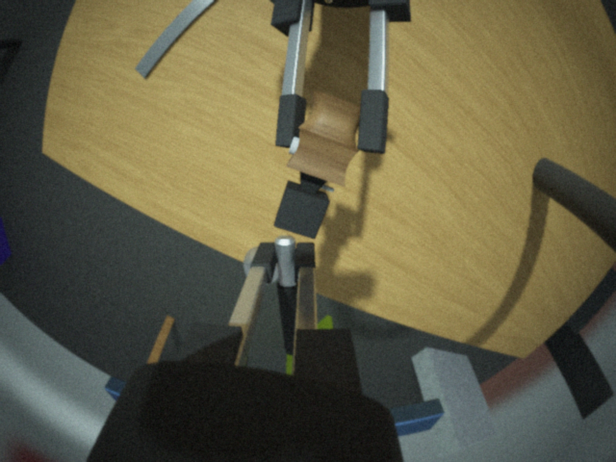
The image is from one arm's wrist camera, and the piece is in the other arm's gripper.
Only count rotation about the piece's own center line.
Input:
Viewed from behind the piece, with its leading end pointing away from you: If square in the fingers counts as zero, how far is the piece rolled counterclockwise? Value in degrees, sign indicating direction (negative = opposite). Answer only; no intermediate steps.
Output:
33
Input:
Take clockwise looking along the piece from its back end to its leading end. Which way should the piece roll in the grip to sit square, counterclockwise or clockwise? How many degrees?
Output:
33 degrees clockwise
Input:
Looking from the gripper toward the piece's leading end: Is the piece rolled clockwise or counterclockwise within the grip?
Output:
Counterclockwise
